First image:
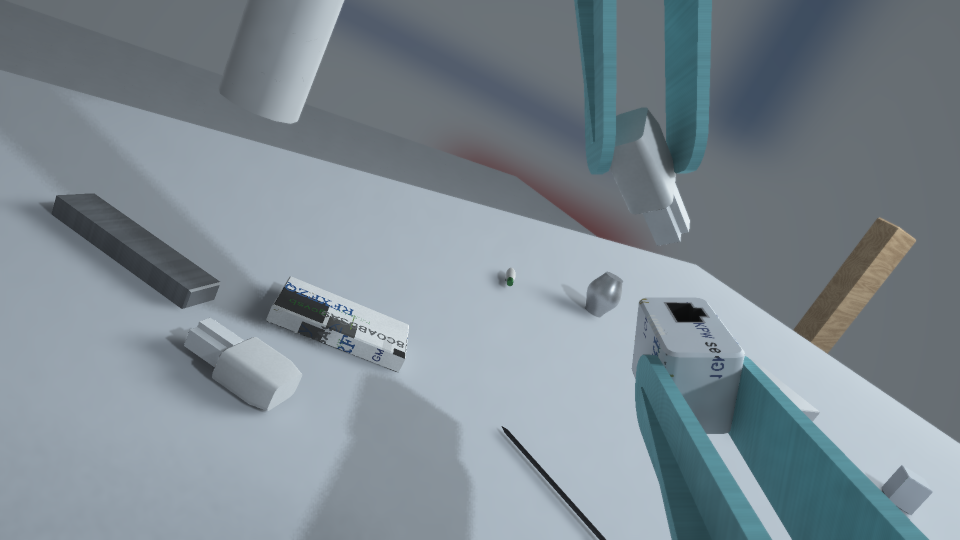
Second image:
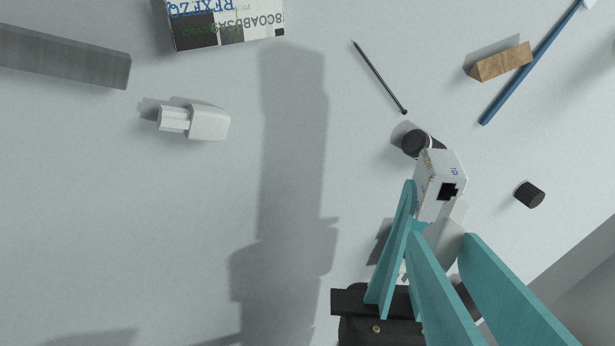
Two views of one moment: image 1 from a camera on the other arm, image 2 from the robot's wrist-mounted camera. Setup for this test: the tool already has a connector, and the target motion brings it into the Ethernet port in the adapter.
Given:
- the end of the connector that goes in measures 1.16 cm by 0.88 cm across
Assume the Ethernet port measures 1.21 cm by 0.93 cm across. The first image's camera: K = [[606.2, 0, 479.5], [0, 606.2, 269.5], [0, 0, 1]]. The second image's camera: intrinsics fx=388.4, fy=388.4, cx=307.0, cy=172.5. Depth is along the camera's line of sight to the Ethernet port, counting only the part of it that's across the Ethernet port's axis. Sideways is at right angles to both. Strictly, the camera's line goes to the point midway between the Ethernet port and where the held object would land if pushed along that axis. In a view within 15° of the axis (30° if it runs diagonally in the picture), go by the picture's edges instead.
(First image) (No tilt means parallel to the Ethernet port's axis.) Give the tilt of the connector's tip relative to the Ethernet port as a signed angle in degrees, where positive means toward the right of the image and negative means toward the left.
+21.4°
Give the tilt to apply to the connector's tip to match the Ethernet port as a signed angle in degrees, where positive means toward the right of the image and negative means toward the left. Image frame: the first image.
-21.4°
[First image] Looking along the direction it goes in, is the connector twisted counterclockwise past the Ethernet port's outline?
No.
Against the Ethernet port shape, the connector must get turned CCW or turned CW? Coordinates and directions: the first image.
CCW
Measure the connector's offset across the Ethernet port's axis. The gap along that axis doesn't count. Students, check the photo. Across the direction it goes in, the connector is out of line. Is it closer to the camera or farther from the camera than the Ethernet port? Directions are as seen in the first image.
Farther
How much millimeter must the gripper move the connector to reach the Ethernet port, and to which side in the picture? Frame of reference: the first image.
6.6 mm to the right
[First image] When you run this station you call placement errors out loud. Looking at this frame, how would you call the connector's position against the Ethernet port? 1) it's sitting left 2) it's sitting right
1
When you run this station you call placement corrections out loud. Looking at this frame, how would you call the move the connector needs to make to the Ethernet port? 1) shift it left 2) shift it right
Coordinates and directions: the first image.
2
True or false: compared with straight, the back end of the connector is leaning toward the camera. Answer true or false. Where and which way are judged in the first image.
true
